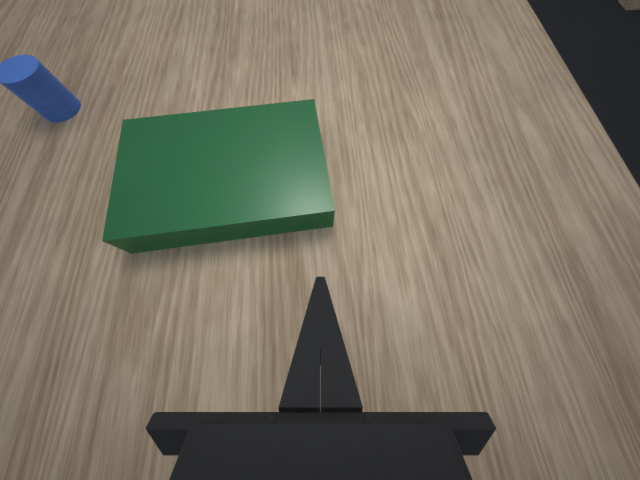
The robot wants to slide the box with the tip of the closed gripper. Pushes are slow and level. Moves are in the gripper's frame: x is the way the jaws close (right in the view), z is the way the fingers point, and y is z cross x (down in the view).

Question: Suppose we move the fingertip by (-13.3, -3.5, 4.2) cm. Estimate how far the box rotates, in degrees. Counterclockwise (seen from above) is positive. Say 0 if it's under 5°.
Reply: -18

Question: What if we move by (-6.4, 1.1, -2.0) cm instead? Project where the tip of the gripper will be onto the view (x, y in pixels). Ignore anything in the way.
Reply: (223, 312)

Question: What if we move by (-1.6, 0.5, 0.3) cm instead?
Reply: (298, 282)

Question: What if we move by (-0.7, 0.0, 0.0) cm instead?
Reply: (311, 279)
